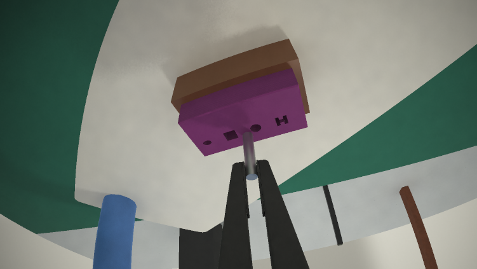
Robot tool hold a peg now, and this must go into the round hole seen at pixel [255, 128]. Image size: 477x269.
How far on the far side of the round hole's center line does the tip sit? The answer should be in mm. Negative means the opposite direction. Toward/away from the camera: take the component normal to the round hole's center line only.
4.1
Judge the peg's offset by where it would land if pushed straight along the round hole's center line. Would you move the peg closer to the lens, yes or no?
Yes
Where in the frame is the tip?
(247, 135)
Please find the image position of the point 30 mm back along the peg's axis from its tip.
(251, 172)
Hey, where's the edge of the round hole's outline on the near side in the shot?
(255, 124)
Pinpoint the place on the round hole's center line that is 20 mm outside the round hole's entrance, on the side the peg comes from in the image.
(258, 151)
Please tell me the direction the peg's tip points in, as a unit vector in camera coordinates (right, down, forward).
[-0.12, -0.81, 0.57]
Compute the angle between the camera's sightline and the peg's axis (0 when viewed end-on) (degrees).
47.4°
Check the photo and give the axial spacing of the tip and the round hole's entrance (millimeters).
1.9 mm
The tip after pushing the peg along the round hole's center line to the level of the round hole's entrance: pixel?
(247, 133)
